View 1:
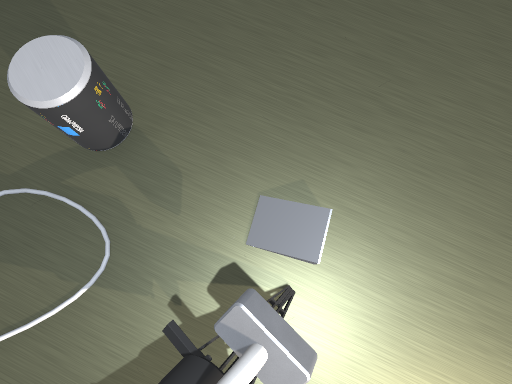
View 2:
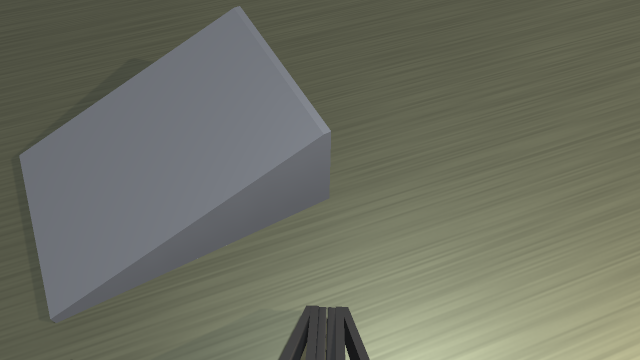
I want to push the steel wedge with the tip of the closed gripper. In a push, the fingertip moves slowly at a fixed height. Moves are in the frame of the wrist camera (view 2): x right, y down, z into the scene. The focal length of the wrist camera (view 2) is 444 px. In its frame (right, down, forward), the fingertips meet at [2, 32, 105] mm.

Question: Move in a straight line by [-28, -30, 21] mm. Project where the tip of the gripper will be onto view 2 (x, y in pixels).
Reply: [227, 186]

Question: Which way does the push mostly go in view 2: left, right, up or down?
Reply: up

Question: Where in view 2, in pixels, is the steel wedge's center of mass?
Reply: [197, 144]

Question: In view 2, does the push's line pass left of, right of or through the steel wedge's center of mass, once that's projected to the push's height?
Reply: Through it

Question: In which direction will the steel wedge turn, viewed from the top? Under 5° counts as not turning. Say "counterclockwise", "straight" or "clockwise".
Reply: straight
